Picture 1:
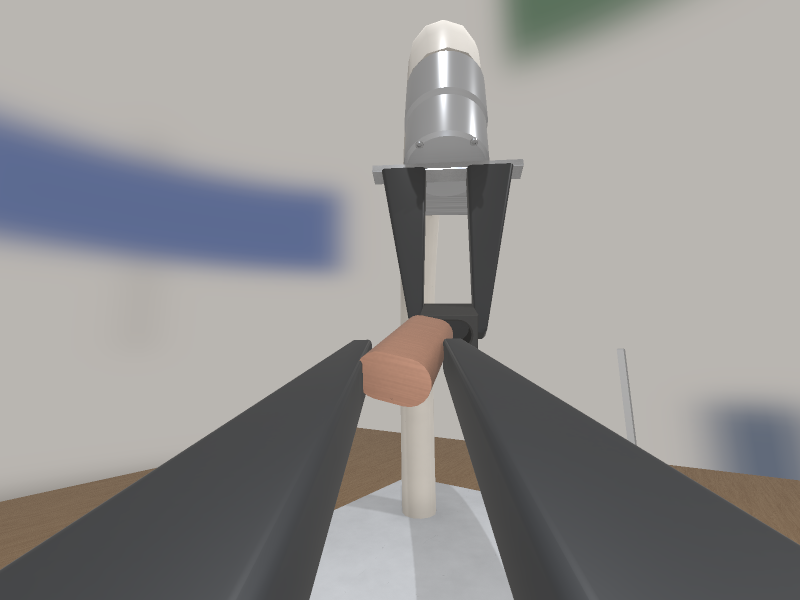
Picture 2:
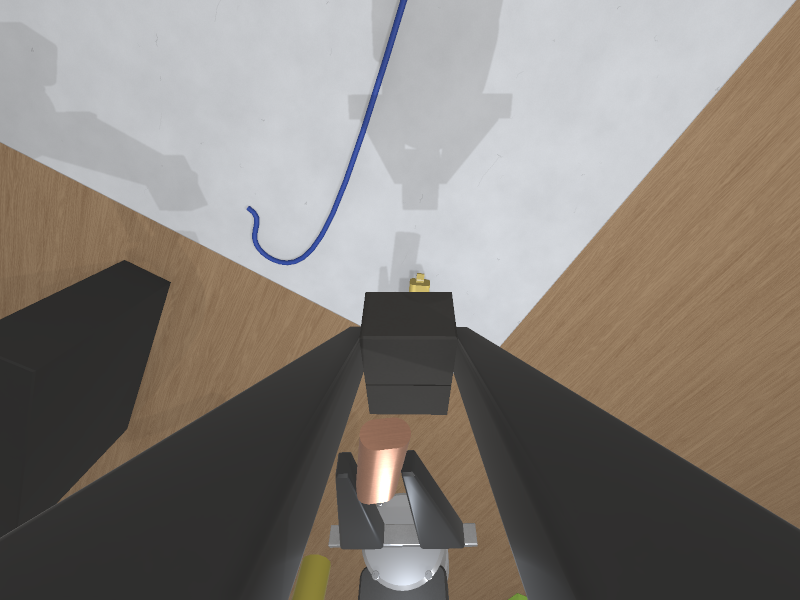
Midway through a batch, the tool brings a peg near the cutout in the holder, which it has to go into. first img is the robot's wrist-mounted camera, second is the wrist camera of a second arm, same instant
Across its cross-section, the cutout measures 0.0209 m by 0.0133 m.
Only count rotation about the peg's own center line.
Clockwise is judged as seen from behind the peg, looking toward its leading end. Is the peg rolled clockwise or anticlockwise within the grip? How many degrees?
11° clockwise

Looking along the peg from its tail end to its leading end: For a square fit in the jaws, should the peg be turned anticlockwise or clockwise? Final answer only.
anticlockwise

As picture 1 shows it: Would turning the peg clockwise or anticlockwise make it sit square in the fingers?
anticlockwise
